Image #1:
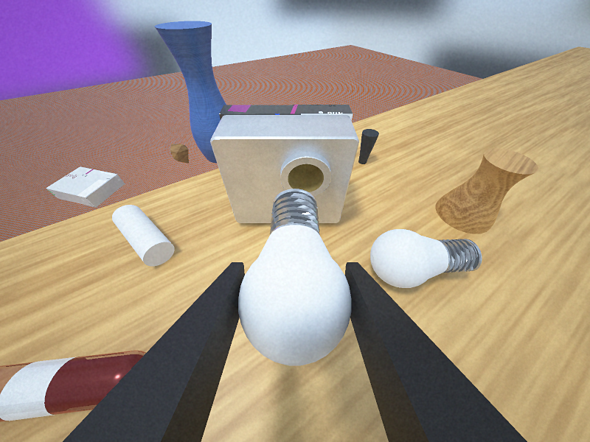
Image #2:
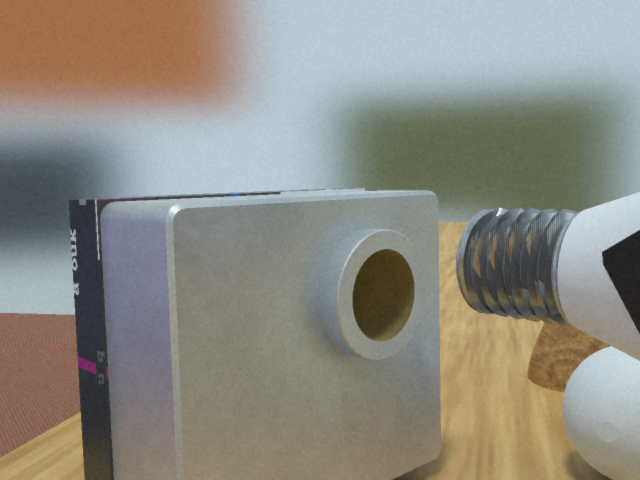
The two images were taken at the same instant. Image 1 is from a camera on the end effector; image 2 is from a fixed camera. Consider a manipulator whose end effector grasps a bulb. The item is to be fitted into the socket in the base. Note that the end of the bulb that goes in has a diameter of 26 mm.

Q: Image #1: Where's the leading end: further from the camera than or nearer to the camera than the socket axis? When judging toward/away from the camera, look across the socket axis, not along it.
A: Nearer

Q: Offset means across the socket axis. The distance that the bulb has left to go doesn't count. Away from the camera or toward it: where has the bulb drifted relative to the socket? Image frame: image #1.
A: Toward it

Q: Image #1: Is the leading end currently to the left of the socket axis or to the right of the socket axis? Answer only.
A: Left

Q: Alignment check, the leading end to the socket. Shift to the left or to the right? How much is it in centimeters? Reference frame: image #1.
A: 0.77 cm right

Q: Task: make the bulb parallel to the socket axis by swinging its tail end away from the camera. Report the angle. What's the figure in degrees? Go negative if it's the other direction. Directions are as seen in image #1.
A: 0
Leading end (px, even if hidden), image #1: (294, 204)
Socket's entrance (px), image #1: (305, 179)
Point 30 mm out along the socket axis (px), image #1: (307, 207)
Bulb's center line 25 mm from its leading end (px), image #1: (294, 239)
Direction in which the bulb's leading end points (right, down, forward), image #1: [0.00, -0.75, 0.66]
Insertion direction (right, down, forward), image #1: [0.00, -0.75, 0.66]
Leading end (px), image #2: (485, 260)
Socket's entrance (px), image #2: (384, 295)
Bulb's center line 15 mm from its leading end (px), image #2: (541, 265)
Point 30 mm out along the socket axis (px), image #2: (470, 307)
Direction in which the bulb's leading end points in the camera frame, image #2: [-0.68, -0.05, 0.73]
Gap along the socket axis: 4.02 cm
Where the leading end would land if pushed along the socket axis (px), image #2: (364, 250)
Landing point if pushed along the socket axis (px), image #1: (294, 163)

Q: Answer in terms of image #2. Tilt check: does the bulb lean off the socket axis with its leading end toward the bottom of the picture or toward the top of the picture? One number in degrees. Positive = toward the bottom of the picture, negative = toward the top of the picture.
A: 0
